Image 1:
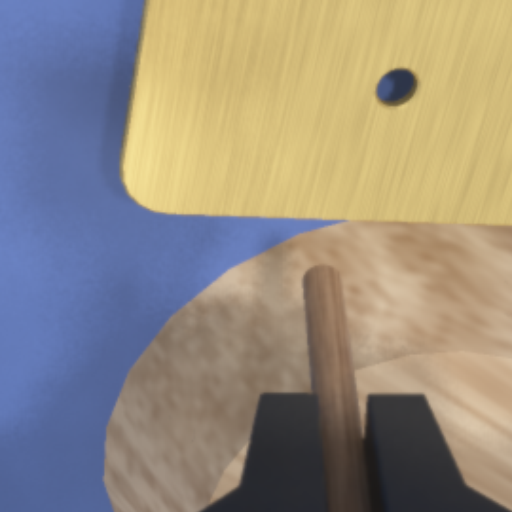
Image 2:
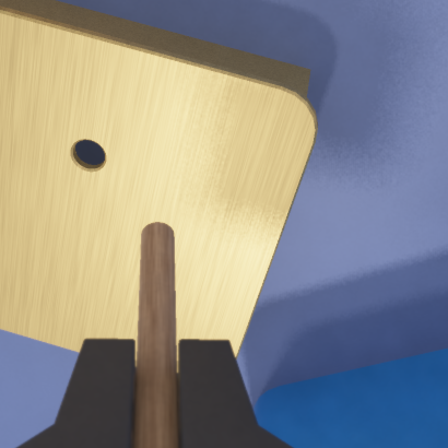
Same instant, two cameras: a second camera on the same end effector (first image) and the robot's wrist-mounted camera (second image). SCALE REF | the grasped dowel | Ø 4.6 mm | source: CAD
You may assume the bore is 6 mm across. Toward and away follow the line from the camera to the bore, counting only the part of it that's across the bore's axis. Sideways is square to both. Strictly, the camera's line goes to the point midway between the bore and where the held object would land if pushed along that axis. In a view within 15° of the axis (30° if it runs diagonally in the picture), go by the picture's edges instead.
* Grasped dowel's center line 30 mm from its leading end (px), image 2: [156, 407]
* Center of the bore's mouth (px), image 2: [88, 155]
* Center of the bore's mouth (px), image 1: [397, 89]
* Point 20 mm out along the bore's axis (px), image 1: [450, 164]
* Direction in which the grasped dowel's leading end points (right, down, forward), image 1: [-0.01, -0.47, 0.88]
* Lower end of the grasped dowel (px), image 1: [322, 280]
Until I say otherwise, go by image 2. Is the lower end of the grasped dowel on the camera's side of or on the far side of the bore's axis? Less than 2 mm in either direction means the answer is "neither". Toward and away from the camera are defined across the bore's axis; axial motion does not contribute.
Camera's side
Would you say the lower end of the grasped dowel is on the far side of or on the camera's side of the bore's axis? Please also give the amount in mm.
Camera's side, 14 mm
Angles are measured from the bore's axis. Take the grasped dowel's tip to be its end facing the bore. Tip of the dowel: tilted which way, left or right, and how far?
12° to the left
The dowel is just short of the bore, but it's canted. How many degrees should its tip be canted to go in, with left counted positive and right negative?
-12°
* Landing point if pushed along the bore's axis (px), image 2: [196, 131]
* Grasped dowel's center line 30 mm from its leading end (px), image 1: [343, 475]
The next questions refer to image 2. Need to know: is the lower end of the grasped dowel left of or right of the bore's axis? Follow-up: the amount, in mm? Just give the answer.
Right, 15 mm
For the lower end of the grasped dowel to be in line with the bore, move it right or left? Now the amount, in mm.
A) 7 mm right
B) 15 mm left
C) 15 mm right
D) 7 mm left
B
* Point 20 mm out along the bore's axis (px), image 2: [52, 219]
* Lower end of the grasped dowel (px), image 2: [157, 235]
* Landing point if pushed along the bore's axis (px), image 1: [262, 148]
